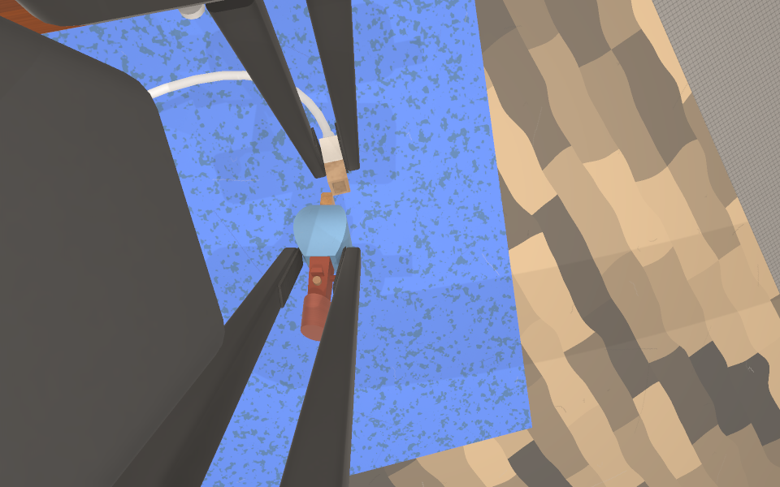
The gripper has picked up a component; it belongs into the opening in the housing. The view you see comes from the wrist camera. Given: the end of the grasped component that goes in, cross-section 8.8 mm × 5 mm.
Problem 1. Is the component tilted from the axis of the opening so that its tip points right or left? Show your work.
Tip at [328, 197]
50 mm back along its center line: [318, 303]
If it were straight, that would be at [349, 304]
The difference has a component of 29.7 px left
At about 2.58 px/mm, that's 29.7 / 2.58 = 11.5 mm
Its rear end leans asin(11.5 / 50) = 13° that way, so its tip points right
So: Right
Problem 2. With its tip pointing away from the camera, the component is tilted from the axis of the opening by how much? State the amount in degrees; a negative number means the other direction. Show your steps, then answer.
If it were straight, the component would be seen about 60° from end-on
It's seen about 55° from end-on
Its rear end leans 60 - 55 = 5° closer to the camera, so its tip points farther from the camera
So: +5
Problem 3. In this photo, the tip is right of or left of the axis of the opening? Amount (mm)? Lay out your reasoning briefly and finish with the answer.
Tip at [328, 197], opening at [339, 187]
Gap along the axis ≈ 3.8 mm
Pushed straight in, it lands at [327, 190]
Its miss has a component of 12.9 px left
Scale that way ≈ 2.22 px/mm
Offset = 12.9 / 2.22 = 5.8 mm
So: 5.8 mm left
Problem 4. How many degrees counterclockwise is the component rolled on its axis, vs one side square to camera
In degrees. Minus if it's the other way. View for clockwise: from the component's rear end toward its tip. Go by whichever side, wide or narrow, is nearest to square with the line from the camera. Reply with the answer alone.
+12
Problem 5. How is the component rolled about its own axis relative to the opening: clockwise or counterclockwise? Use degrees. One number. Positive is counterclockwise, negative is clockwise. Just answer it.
-2
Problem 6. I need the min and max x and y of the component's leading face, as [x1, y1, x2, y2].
[322, 192, 334, 202]
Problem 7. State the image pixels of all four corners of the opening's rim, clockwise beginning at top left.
[331, 183], [344, 180], [347, 191], [335, 193]
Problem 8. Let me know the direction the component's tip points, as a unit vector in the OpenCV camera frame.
[0.00, -0.88, 0.47]
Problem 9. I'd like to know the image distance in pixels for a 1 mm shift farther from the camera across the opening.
1.2
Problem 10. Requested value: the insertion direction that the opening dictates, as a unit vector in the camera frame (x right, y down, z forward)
[-0.23, -0.90, 0.36]
